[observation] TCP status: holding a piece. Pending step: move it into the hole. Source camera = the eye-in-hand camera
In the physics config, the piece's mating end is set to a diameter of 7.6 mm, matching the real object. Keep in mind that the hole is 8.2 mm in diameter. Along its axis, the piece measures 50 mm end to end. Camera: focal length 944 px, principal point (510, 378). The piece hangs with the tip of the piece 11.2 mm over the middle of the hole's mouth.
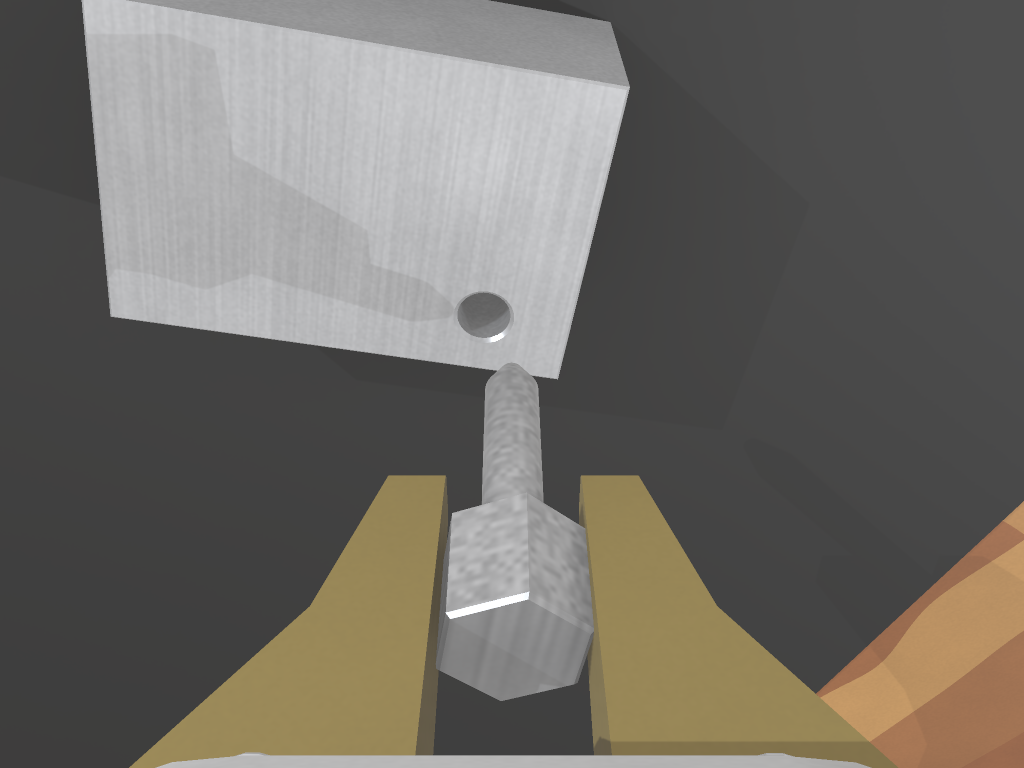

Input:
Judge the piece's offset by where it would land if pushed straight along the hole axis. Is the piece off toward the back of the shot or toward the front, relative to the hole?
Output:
Toward the back
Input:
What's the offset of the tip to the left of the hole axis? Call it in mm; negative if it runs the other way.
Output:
-4
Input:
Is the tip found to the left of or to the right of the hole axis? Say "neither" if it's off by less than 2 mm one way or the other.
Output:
Right
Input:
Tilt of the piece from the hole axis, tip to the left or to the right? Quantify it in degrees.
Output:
Left, 0.4°
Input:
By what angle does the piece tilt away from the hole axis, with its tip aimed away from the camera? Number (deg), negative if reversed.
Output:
-0.1
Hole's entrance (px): (483, 317)
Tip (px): (511, 372)
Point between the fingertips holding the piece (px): (513, 494)
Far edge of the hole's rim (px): (483, 339)
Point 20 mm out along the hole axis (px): (480, 395)
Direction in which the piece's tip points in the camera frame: [0.00, -0.59, 0.81]
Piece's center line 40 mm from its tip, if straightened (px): (511, 579)
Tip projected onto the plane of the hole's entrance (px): (511, 330)
